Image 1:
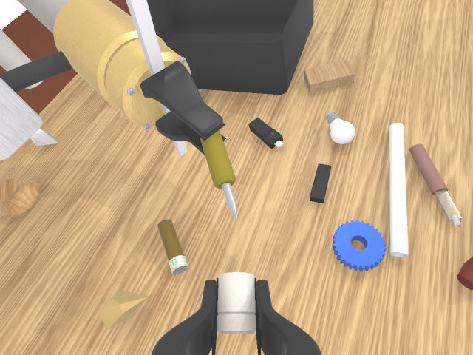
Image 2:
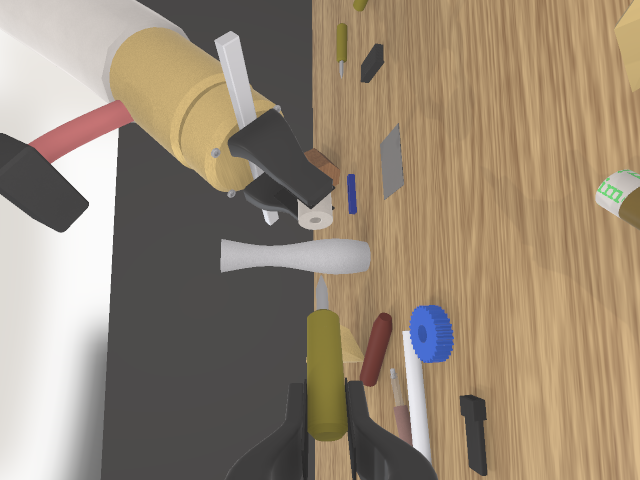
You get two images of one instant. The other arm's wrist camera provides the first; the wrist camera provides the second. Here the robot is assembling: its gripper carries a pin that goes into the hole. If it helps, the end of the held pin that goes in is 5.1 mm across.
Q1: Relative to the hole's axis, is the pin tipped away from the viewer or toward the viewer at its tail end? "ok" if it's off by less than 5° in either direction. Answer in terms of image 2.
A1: toward
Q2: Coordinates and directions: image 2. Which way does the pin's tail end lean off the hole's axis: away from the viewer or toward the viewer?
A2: toward
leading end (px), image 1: (236, 218)
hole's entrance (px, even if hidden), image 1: (236, 275)
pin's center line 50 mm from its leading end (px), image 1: (213, 146)
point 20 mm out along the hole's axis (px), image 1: (236, 235)
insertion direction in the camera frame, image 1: [0.00, 0.87, -0.50]
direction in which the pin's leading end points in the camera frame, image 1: [0.29, 0.84, -0.46]
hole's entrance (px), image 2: (315, 220)
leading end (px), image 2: (321, 275)
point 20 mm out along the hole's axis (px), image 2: (317, 257)
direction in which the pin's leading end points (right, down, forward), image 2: [-0.03, -0.70, 0.71]
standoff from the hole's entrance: 29 mm
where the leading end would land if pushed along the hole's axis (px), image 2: (318, 220)
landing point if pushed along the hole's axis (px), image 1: (236, 276)
